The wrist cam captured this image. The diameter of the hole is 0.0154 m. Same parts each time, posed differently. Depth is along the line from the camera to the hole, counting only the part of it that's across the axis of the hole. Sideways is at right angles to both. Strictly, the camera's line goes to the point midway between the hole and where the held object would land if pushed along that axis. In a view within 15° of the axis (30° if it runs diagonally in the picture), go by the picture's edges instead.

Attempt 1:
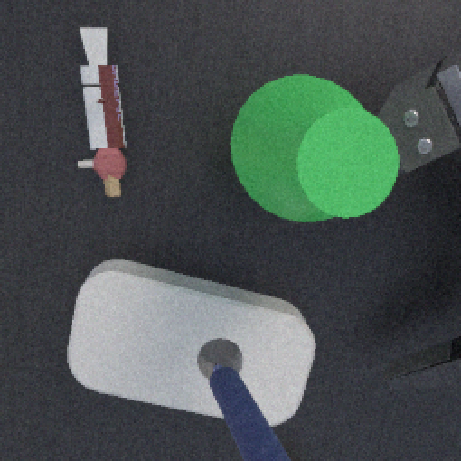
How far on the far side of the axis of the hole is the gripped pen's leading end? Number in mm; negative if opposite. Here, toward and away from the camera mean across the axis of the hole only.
-5
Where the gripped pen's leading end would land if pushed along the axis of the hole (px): (213, 346)

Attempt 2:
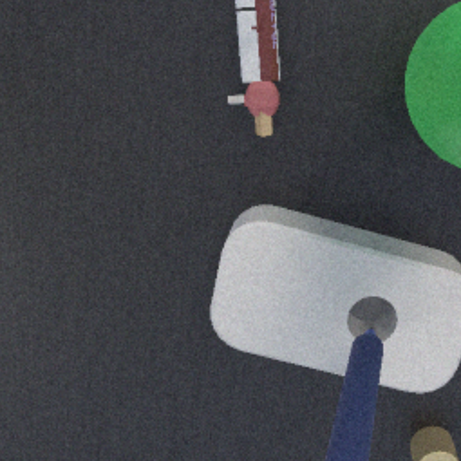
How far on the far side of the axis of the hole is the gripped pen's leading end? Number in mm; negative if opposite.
+2
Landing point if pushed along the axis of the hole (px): (371, 328)

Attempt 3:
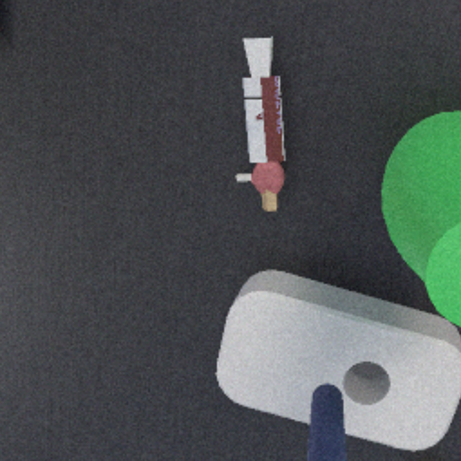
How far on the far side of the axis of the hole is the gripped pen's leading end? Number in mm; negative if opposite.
-1
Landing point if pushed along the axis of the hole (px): (328, 375)

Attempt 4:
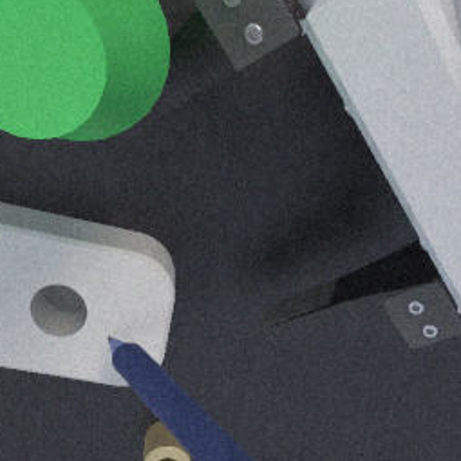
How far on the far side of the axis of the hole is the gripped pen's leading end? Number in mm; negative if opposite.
+3
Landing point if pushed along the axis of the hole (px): (109, 337)
